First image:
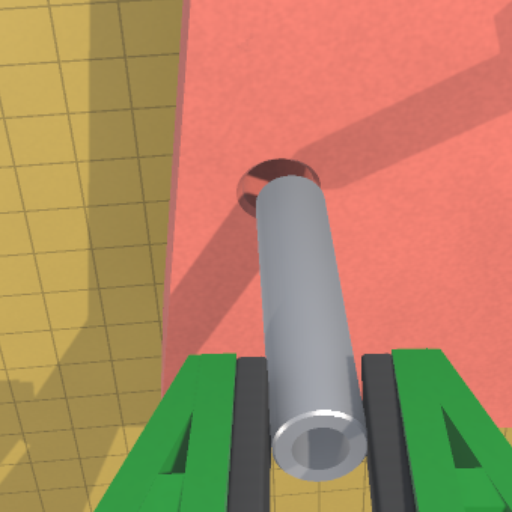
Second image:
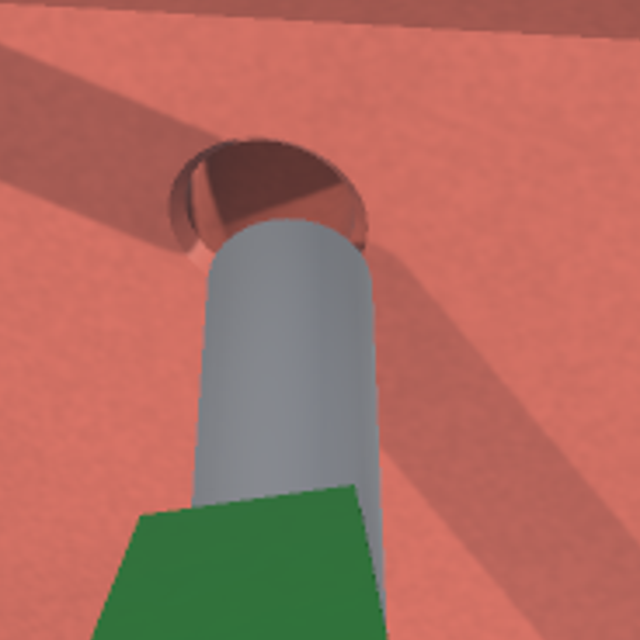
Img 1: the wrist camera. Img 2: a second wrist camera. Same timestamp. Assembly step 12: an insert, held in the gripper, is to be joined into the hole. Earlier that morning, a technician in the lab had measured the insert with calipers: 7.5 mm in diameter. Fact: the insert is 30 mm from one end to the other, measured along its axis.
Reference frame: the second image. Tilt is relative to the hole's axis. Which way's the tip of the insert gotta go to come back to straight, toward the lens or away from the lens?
Toward
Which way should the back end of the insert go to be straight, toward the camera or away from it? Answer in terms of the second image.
Away from the camera, by 3.8°.
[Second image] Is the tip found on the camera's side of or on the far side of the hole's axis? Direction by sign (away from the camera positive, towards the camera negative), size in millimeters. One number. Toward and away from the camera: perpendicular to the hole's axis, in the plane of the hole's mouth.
0.4
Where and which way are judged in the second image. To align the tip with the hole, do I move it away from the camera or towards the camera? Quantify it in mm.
Towards, 0.4 mm
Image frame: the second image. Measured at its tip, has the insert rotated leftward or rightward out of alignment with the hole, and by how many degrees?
Leftward, 6.7°
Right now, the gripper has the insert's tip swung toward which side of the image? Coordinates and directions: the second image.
Left
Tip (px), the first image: (290, 204)
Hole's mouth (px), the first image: (278, 190)
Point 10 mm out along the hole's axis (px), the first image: (287, 260)
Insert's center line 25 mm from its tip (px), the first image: (314, 396)
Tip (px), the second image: (289, 286)
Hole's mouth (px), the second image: (267, 219)
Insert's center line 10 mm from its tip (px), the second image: (287, 439)
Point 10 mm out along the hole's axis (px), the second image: (233, 366)
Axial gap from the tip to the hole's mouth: 3.7 mm
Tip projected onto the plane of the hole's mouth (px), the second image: (300, 234)
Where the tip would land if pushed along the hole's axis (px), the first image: (287, 180)
